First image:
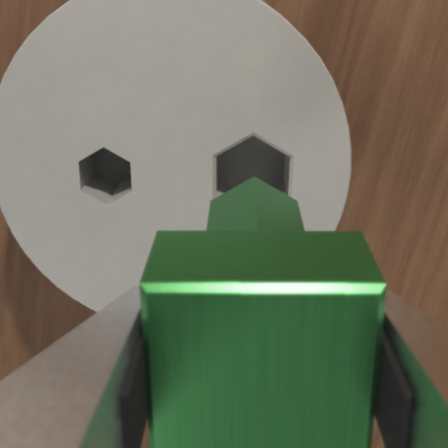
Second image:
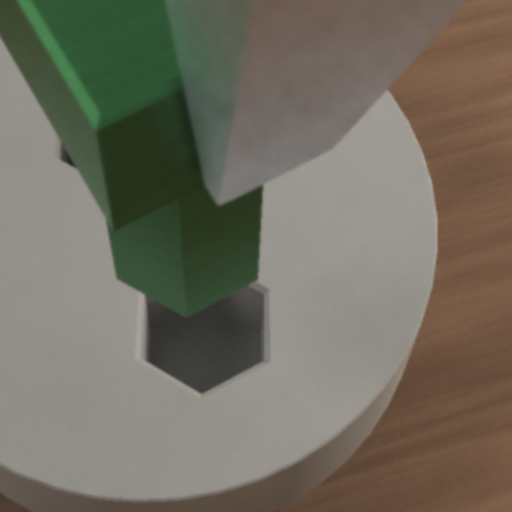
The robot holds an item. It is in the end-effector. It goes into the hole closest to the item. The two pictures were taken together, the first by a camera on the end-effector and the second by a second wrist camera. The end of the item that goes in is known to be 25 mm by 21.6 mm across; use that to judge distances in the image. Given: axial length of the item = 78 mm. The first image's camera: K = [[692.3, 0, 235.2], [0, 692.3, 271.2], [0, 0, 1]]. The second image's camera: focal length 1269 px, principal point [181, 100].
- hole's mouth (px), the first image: [252, 178]
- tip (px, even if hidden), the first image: [253, 222]
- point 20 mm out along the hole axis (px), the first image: [254, 198]
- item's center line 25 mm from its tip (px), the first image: [255, 259]
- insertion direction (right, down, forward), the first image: [0.00, -0.40, 0.92]
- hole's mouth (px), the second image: [203, 323]
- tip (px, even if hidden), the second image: [188, 245]
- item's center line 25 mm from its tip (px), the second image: [183, 169]
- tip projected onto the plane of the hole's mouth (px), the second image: [193, 326]
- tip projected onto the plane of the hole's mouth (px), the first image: [250, 184]
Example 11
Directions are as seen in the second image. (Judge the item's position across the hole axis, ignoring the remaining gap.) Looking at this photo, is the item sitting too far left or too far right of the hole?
It's sitting too far left.
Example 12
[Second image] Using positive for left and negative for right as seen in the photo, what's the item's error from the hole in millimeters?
+2 mm
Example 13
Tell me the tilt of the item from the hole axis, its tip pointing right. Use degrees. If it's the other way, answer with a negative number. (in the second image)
0
